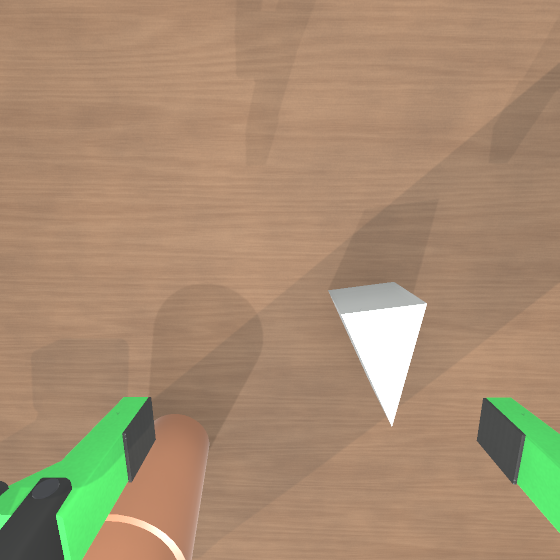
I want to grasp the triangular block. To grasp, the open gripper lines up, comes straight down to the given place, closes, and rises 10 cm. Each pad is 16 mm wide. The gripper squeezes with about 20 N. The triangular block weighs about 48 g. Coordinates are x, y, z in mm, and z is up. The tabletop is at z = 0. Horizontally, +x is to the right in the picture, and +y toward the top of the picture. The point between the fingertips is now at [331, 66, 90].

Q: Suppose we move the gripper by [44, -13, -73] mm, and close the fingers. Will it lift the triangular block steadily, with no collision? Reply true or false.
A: true
